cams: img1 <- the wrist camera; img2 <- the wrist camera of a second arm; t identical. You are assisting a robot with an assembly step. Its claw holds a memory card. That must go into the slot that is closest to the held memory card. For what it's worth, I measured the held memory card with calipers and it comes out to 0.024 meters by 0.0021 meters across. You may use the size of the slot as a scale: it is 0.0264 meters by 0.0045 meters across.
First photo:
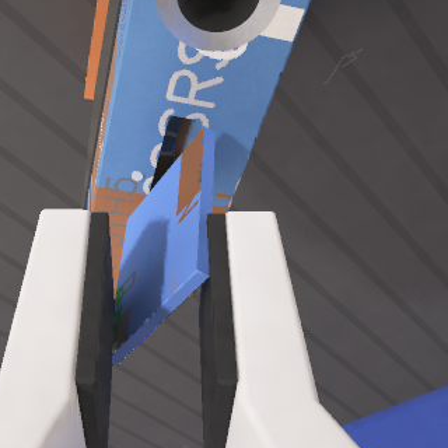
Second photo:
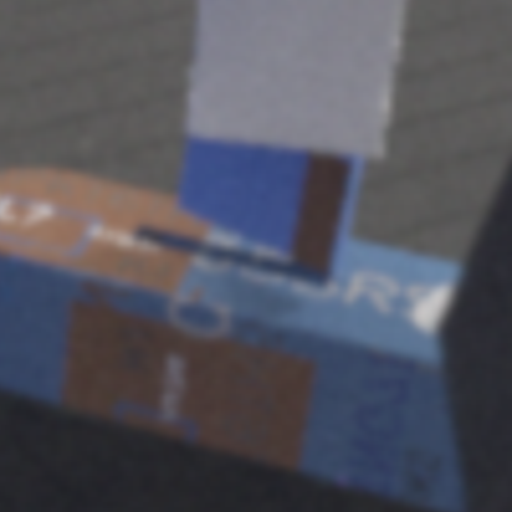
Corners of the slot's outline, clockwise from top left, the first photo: [169, 115], [196, 120], [162, 234], [139, 230]
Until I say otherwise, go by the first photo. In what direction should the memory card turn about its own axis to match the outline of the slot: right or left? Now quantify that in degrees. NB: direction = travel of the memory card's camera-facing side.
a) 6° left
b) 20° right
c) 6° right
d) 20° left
d
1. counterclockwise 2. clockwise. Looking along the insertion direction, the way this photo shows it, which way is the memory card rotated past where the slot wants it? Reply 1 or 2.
2
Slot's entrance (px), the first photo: [165, 179]
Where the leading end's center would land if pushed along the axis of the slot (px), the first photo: [168, 166]
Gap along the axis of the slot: 3.0 mm
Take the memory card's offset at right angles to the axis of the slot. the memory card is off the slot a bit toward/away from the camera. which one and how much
toward, 2.9 mm
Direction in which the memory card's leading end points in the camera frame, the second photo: [-0.10, 0.91, 0.39]
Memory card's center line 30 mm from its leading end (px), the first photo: [154, 311]
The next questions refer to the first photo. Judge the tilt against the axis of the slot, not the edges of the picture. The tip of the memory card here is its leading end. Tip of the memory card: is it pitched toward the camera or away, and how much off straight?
Away, 2°
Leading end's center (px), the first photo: [168, 177]
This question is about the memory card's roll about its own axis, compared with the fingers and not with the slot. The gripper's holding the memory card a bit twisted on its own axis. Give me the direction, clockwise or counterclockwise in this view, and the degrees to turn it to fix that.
Counterclockwise, 32°
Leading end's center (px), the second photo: [256, 240]
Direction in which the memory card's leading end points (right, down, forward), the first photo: [0.08, -0.75, 0.66]
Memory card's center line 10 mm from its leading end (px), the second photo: [268, 170]
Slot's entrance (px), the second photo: [230, 255]
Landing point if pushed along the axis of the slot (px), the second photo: [253, 260]
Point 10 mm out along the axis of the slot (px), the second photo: [240, 188]
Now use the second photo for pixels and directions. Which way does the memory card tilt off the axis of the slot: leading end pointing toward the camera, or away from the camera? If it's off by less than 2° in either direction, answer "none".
Toward
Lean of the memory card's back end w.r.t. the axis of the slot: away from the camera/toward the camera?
Away
